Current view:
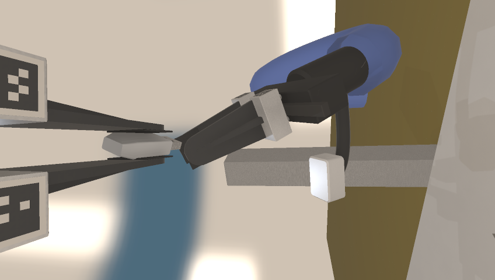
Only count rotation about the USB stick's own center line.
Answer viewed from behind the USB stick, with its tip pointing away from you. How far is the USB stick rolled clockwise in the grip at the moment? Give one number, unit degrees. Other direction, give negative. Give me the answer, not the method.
20

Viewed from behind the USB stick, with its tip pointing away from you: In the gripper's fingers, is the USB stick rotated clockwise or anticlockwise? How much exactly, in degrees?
20 degrees clockwise

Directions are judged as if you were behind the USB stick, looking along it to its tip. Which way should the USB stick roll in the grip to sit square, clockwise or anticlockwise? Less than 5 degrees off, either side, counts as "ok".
anticlockwise
